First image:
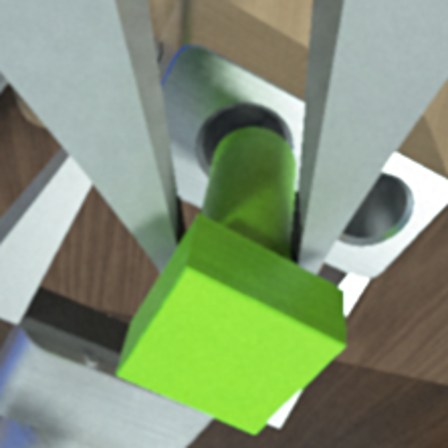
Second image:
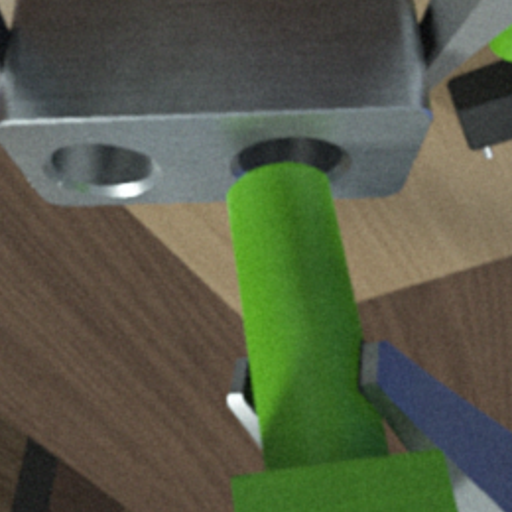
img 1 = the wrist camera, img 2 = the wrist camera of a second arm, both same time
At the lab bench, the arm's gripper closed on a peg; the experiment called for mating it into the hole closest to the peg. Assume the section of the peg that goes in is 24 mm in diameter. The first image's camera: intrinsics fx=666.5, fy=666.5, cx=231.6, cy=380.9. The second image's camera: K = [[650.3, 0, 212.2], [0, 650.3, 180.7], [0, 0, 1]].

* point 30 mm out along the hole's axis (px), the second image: [296, 290]

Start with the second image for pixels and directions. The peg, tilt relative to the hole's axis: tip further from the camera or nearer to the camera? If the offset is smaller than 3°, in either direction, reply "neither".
neither
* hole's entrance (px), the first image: [244, 149]
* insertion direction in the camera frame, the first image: [-0.02, -0.77, 0.64]

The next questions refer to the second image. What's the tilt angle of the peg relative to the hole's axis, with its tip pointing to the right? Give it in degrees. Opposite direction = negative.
-7

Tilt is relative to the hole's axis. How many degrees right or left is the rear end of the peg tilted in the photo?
7° right.
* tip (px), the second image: [276, 183]
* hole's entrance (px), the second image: [290, 166]
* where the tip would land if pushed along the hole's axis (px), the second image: [275, 166]
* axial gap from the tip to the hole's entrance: 4.5 mm
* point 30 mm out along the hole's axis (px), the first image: [248, 212]
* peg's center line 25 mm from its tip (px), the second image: [294, 286]
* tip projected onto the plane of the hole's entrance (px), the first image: [254, 155]
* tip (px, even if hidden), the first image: [255, 163]
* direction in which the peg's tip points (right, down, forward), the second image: [-0.12, -0.88, 0.45]

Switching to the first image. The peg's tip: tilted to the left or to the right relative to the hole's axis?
right

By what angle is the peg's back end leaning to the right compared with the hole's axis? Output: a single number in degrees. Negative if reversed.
-7
